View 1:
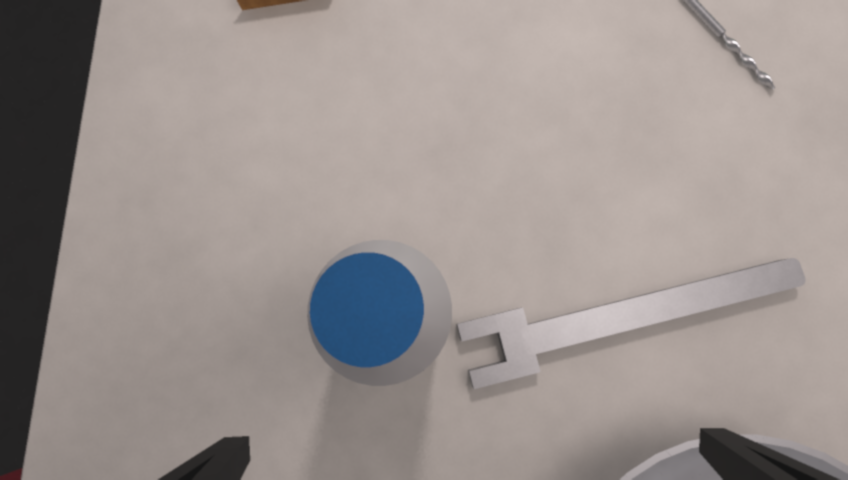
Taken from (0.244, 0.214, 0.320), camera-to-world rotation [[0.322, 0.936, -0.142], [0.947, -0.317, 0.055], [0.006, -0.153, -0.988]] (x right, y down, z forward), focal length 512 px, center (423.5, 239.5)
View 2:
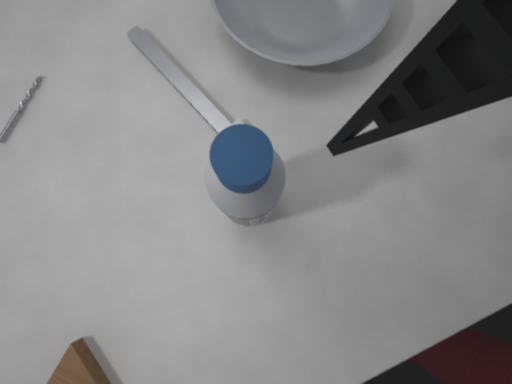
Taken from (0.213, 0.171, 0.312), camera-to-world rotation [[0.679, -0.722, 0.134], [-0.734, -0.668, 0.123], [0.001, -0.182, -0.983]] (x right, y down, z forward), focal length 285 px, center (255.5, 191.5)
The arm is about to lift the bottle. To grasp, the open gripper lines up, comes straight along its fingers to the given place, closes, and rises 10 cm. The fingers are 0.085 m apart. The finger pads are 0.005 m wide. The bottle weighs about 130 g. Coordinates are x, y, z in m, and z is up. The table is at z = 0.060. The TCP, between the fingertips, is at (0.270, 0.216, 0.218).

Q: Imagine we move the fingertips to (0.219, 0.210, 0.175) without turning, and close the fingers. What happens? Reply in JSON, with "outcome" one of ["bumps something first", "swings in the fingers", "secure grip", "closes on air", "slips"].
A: {"outcome": "slips"}

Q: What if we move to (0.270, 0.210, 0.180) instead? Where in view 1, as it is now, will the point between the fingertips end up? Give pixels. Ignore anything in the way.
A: (436, 417)

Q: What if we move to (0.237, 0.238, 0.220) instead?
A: (526, 241)

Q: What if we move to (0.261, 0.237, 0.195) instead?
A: (533, 354)

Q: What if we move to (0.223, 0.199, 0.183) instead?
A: (342, 262)
